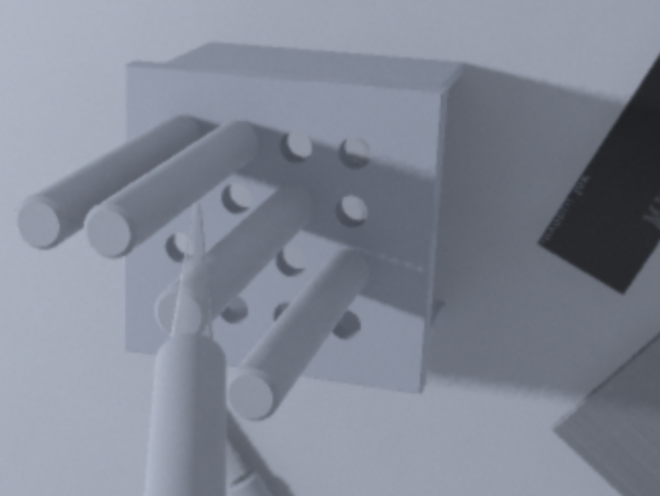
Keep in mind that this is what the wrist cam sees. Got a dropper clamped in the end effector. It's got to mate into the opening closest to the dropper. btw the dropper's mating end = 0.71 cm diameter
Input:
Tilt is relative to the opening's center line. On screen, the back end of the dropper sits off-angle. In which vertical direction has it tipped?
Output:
Down

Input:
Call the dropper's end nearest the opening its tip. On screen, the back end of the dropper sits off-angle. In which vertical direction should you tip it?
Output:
Up

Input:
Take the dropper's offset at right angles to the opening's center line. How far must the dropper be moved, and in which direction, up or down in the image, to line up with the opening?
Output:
4 mm down

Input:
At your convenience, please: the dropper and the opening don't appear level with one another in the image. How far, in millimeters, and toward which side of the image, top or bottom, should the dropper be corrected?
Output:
Toward the bottom, 4 mm

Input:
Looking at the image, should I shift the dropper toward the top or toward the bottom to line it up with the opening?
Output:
Shift it toward the bottom of the image.

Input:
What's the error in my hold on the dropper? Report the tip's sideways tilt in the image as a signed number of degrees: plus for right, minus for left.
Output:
-18°

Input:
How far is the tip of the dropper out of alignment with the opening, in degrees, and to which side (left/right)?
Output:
18 degrees, left

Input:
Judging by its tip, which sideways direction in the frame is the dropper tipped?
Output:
Left
